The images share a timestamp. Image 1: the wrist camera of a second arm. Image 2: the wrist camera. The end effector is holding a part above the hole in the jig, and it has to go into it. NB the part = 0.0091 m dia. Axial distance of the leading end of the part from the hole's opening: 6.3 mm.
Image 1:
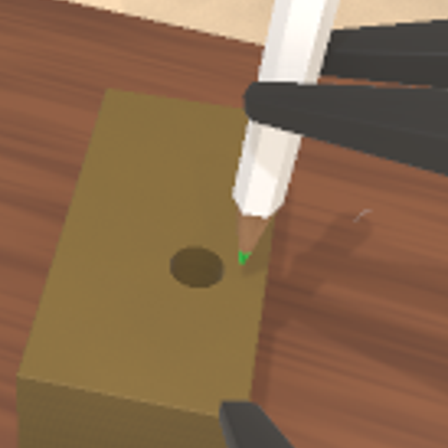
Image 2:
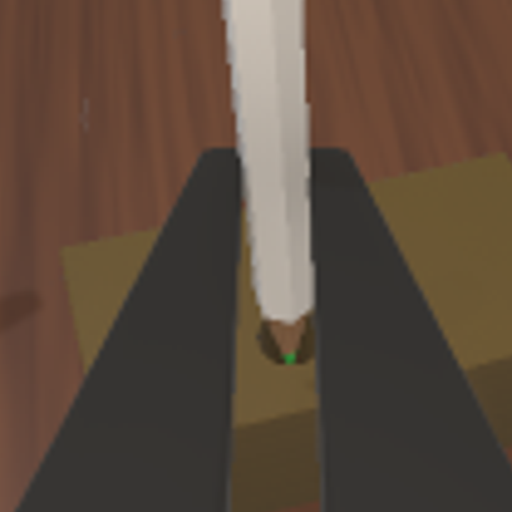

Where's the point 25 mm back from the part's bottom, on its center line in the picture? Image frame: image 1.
(263, 174)

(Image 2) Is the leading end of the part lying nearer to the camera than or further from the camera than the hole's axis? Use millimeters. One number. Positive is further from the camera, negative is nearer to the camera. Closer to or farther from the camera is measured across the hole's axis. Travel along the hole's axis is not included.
-8.8

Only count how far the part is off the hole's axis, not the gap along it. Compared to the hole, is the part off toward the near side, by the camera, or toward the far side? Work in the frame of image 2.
Toward the near side, 8.8 mm.

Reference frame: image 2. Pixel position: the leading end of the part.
(290, 362)

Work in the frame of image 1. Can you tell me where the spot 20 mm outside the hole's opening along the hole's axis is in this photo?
(210, 197)

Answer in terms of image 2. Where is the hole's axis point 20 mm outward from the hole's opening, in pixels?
(291, 267)

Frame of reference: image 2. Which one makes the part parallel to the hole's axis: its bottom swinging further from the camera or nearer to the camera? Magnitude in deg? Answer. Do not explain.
Nearer, 1°

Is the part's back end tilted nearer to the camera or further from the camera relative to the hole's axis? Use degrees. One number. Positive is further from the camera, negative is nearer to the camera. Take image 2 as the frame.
-1

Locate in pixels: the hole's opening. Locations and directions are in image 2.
(290, 337)

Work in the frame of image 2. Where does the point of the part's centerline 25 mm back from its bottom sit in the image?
(283, 273)

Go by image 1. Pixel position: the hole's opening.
(196, 267)

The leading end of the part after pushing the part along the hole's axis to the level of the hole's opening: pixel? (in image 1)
(236, 283)

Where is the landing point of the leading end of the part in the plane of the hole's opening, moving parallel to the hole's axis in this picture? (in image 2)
(289, 382)

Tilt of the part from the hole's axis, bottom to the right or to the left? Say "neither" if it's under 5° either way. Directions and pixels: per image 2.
neither

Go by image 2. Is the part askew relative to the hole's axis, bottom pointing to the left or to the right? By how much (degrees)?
Right, 3°

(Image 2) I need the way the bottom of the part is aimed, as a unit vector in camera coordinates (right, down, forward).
[0.05, 0.71, 0.71]

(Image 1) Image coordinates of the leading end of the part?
(241, 263)

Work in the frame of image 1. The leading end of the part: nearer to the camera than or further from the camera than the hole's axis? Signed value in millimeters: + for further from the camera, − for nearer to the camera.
-2.3

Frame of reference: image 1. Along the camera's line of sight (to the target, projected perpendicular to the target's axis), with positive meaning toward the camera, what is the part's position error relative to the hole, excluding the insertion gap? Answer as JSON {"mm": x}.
{"mm": 2.3}
